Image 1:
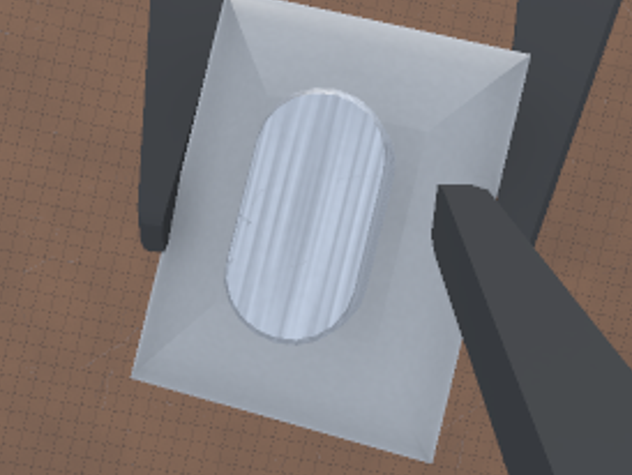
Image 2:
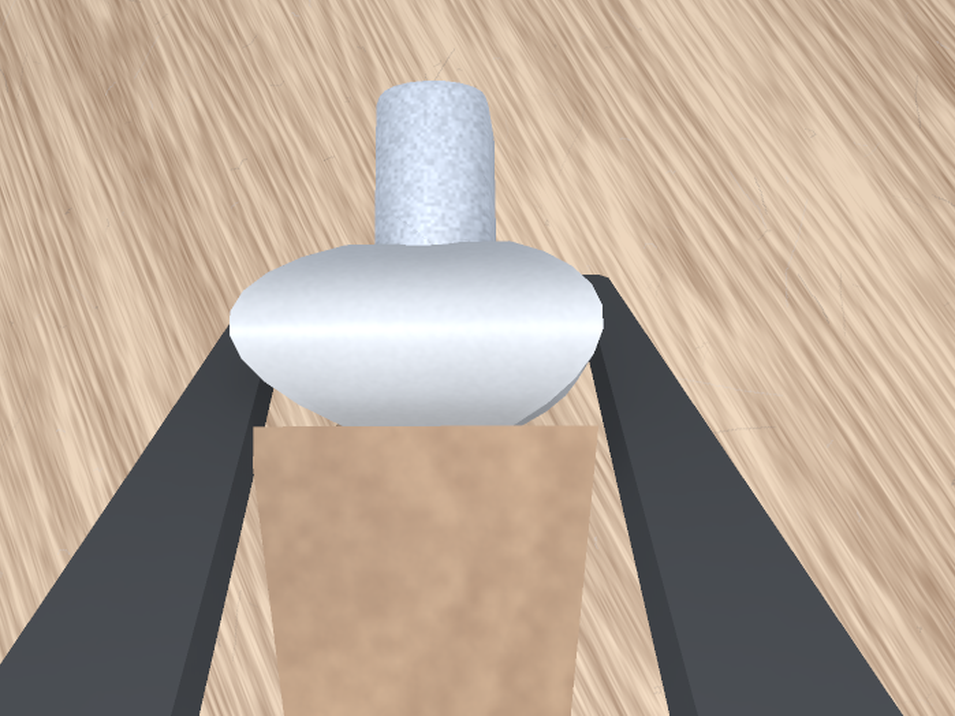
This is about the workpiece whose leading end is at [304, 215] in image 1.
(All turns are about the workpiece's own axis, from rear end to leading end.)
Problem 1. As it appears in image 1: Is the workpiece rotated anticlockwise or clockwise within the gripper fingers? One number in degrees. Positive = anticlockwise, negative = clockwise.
-6

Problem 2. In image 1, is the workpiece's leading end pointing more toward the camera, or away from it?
Toward

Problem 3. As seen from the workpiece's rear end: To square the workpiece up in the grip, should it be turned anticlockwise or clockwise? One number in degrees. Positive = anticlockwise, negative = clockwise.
-6
